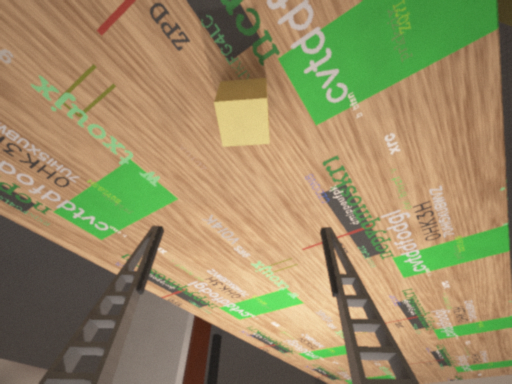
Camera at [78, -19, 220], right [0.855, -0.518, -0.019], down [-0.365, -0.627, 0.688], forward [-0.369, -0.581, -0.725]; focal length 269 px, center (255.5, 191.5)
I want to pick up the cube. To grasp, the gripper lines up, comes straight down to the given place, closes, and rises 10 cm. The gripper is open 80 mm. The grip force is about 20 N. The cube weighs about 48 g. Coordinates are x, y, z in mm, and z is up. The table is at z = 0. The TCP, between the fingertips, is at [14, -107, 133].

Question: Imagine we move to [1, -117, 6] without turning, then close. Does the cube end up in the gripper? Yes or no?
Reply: No
